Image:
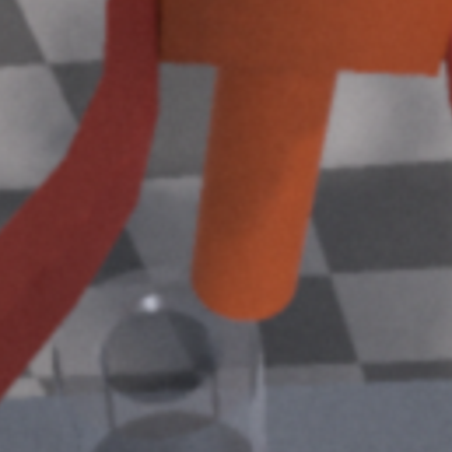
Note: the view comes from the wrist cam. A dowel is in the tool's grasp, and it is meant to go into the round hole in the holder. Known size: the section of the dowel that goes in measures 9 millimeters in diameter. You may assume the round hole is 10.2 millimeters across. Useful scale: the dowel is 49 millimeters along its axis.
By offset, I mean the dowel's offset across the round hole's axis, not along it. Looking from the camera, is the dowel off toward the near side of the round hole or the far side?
Near side
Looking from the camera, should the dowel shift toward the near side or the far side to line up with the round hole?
Far side
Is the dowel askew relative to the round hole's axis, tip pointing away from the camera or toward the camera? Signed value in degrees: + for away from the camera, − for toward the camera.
3.8
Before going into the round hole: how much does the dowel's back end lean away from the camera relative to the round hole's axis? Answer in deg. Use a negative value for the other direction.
-3.8
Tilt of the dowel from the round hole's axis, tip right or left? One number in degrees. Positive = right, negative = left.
-6.9
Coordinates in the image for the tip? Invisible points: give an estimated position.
[242, 280]
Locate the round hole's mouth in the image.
[157, 349]
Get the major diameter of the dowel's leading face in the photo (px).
92 px
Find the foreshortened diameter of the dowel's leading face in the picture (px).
75 px
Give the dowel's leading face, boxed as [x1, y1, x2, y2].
[197, 243, 288, 318]
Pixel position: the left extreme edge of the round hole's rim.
[99, 354]
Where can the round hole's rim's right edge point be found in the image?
[214, 345]
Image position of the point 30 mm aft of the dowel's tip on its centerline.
[282, 36]
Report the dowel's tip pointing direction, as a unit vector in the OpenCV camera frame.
[-0.10, 0.71, 0.70]
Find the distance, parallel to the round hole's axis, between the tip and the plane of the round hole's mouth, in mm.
10 mm
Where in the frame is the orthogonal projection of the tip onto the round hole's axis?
[150, 279]
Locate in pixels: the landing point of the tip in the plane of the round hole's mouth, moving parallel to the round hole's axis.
[245, 351]
